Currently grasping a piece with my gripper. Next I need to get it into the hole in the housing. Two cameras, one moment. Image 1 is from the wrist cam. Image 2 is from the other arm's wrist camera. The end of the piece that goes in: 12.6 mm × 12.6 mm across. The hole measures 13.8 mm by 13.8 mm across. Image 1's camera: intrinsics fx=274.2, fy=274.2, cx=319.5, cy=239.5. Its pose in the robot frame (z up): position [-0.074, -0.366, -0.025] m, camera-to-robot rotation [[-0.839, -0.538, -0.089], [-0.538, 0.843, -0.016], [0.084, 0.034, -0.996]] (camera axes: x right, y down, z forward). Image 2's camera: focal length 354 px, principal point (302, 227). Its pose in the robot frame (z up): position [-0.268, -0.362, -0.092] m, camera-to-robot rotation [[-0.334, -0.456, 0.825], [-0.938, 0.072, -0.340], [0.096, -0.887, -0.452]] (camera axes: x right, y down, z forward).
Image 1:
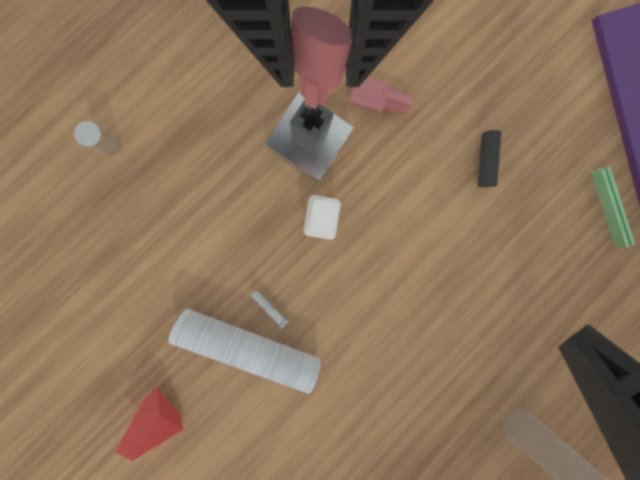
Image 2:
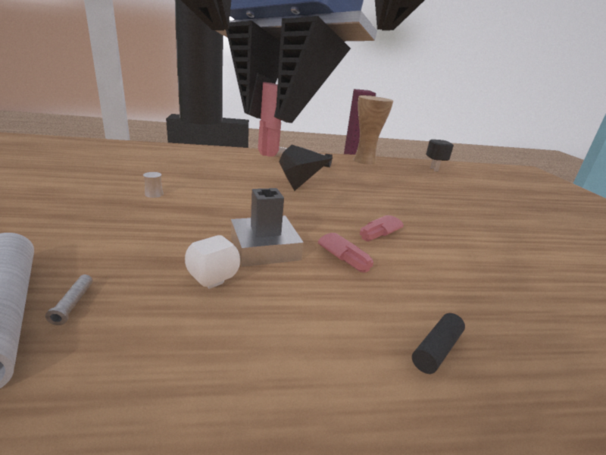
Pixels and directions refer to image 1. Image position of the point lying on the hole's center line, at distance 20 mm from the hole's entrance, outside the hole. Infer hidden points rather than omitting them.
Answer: (314, 101)
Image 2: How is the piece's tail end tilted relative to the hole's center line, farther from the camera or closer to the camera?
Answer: Farther
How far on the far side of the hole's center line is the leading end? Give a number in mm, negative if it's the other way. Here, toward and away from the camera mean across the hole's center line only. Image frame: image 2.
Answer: -1
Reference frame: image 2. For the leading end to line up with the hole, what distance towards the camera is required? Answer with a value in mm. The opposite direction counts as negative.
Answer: -1
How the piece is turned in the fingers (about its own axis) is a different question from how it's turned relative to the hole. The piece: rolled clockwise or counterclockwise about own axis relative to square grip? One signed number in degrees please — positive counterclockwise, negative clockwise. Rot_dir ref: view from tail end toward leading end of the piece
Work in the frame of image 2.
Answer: -21
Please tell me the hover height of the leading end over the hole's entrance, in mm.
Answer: 27 mm
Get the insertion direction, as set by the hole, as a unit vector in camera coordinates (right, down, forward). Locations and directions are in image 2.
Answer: [-0.10, 0.89, 0.45]
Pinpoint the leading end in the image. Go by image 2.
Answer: (268, 154)
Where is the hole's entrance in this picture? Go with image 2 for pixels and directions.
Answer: (267, 193)
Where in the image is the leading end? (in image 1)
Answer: (314, 97)
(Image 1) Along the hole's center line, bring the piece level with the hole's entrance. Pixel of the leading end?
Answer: (311, 120)
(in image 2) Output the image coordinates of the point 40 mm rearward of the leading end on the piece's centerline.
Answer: (273, 90)
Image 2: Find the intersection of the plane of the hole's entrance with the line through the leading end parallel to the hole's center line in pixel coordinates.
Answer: (266, 193)
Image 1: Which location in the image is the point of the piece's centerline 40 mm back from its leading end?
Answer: (321, 33)
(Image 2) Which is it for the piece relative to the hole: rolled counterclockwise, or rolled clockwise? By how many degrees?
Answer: Counterclockwise, 11°
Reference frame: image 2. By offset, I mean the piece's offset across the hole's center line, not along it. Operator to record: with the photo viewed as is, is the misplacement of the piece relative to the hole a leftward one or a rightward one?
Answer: Leftward
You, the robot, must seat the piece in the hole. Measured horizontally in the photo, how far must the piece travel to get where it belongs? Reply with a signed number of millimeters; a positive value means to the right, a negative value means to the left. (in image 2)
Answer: +1 mm
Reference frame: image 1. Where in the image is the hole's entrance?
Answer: (312, 118)
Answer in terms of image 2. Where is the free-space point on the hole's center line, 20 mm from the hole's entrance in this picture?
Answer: (269, 165)
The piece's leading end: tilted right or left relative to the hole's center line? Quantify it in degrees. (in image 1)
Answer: 0°
